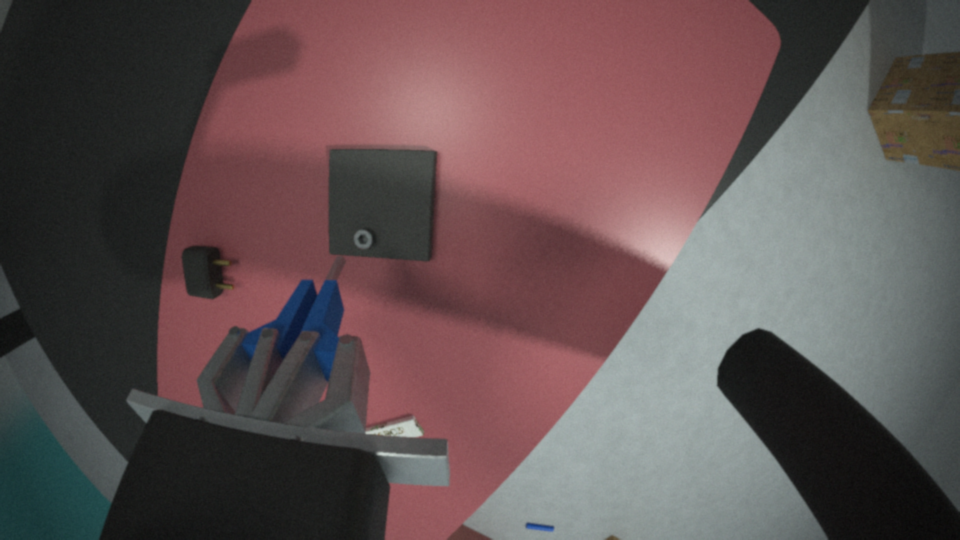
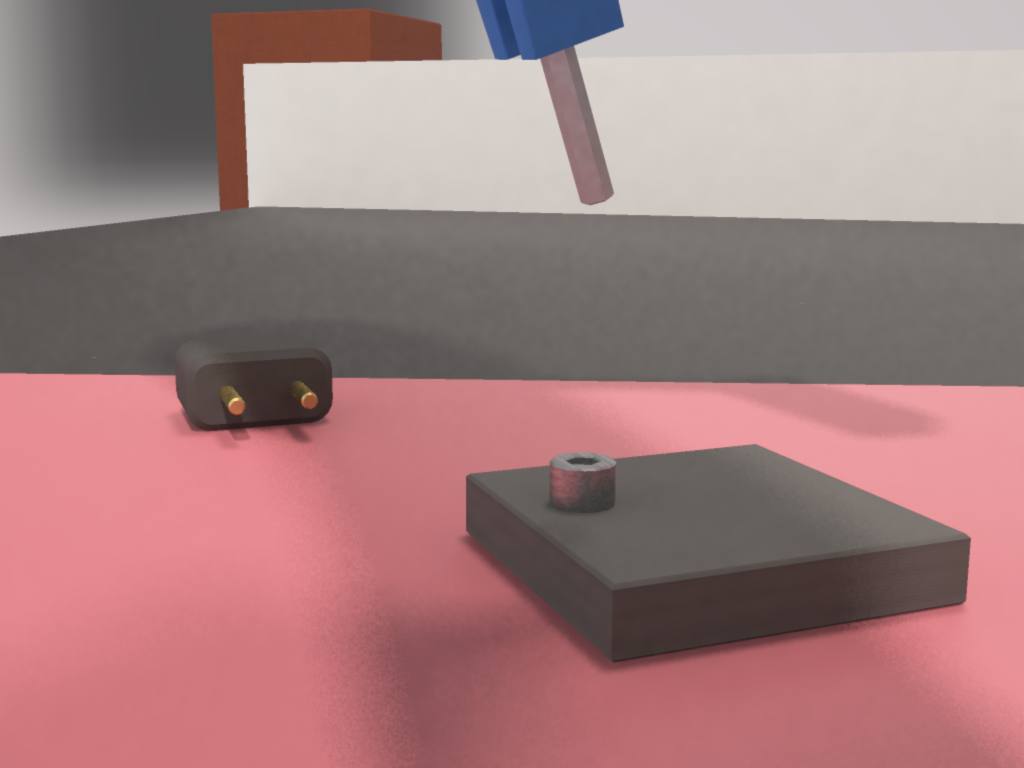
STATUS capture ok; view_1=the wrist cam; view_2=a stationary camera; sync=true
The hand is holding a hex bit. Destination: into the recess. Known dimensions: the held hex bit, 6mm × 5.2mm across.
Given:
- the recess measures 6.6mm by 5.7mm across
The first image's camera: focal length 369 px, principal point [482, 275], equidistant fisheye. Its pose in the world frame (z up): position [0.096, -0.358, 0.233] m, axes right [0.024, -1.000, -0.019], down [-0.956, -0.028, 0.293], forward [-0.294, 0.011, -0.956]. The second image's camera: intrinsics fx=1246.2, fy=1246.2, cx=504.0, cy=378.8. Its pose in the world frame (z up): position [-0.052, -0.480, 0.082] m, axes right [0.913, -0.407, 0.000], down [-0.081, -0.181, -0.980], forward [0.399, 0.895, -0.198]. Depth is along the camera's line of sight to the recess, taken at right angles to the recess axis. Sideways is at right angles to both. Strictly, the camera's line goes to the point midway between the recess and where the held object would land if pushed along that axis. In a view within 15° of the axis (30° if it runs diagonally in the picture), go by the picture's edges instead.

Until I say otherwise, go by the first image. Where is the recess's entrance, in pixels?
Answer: [362, 239]
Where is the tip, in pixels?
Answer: [340, 260]
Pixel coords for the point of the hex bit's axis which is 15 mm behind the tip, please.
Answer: [331, 278]
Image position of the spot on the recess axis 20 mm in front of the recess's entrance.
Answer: [351, 246]
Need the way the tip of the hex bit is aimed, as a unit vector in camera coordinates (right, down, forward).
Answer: [-0.02, -0.60, 0.80]
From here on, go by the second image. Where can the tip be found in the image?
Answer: [597, 199]
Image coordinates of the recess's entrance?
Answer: [582, 460]
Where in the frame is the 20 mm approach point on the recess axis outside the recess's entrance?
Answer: [584, 353]
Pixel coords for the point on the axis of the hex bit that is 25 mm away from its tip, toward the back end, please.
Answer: [558, 58]
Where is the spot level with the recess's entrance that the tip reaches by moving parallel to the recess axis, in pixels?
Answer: [593, 467]
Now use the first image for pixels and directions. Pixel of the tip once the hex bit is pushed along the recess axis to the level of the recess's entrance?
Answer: [370, 240]
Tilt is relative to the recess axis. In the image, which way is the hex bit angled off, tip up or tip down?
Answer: Tip up
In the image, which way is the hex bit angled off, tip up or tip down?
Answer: Tip up
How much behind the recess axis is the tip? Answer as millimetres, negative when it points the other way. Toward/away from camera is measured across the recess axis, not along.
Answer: -4.1
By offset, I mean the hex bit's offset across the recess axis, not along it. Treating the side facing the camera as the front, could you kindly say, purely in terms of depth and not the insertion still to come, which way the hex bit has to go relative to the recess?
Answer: Toward the back
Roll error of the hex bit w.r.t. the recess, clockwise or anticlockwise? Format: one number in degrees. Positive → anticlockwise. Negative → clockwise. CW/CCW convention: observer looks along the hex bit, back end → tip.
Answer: 2
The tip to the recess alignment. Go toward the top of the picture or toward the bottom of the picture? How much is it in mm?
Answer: Up, 2.9 mm
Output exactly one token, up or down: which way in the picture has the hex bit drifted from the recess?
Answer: down
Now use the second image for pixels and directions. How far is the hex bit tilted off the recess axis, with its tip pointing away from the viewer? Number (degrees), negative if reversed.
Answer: 12
